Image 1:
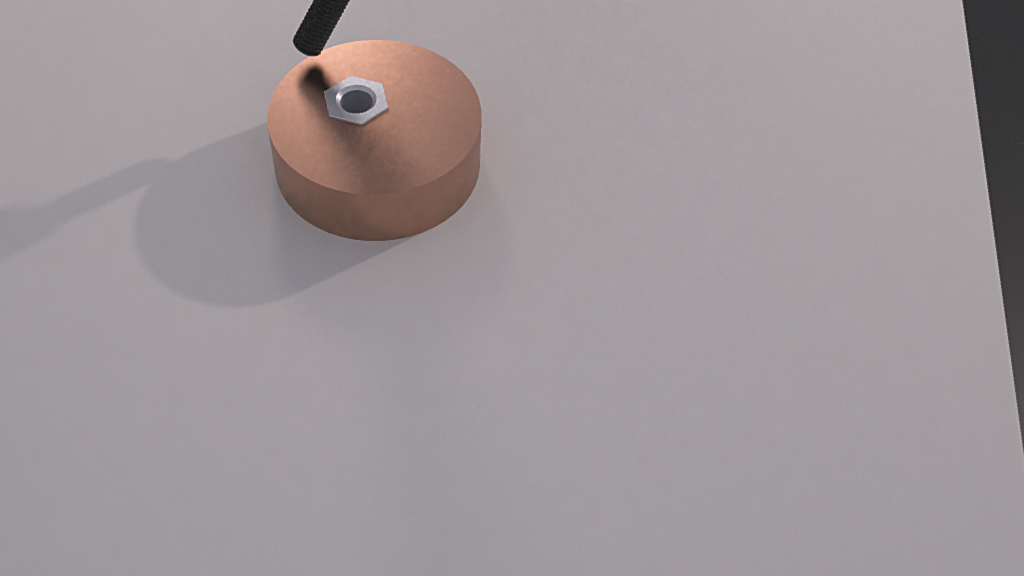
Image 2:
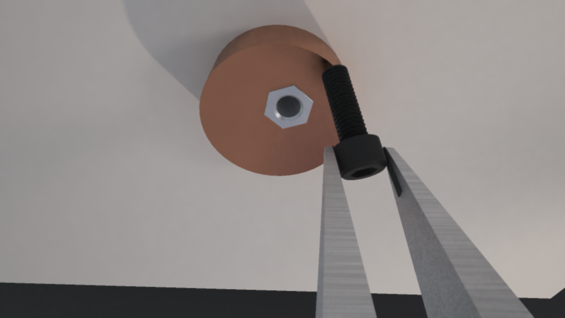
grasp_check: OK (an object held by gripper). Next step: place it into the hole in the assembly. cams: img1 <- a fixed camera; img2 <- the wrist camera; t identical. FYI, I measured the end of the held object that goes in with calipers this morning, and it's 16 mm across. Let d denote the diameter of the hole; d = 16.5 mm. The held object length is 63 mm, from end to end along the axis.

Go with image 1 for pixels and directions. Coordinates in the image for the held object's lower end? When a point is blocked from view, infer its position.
(306, 46)

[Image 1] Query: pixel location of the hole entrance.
(356, 99)

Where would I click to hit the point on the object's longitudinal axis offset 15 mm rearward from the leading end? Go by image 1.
(318, 24)

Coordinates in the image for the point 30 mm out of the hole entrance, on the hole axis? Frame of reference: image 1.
(352, 54)

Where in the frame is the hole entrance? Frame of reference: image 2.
(288, 108)

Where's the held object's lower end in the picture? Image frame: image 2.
(334, 72)

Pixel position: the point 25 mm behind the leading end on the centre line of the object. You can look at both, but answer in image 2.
(345, 109)

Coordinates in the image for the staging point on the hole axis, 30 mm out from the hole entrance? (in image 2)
(288, 135)

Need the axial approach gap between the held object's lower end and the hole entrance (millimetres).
7.4

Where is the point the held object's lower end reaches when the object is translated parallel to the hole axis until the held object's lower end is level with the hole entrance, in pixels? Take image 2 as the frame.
(332, 67)

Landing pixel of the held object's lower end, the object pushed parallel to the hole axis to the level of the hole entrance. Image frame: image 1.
(307, 57)

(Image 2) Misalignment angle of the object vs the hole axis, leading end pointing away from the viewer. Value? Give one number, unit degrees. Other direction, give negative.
-28

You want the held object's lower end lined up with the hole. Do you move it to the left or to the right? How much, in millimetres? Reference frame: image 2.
30.9 mm left

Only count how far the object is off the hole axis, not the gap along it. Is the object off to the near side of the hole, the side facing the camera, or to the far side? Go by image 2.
near

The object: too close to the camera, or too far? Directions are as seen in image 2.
Too close

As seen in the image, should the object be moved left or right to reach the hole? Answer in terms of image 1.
Right

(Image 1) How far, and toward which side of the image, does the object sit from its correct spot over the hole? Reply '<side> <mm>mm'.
left 22.3mm

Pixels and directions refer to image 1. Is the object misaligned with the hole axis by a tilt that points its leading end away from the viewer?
No

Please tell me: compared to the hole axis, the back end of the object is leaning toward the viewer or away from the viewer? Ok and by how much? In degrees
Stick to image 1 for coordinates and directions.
5 degrees away
